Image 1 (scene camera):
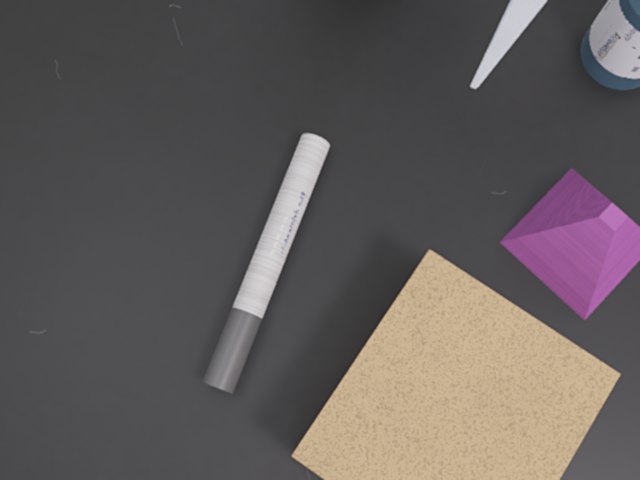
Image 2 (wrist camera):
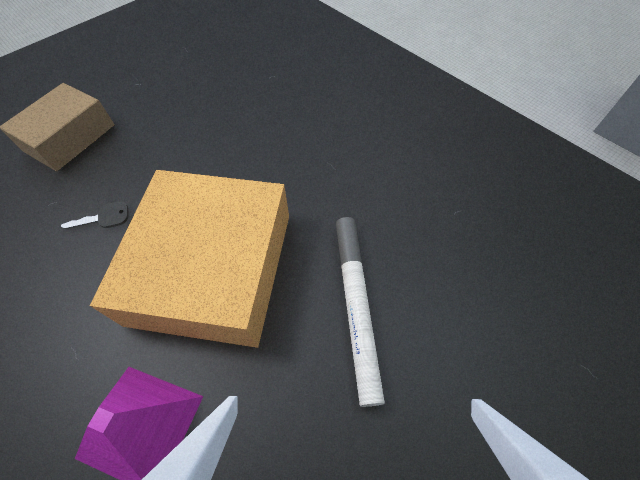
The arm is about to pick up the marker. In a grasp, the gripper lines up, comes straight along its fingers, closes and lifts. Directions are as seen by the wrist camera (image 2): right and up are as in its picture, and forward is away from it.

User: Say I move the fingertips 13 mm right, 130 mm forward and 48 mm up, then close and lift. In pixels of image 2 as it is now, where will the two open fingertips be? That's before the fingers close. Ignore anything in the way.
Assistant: (294, 260) and (416, 260)

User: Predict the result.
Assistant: The fingers miss it, and close on air.
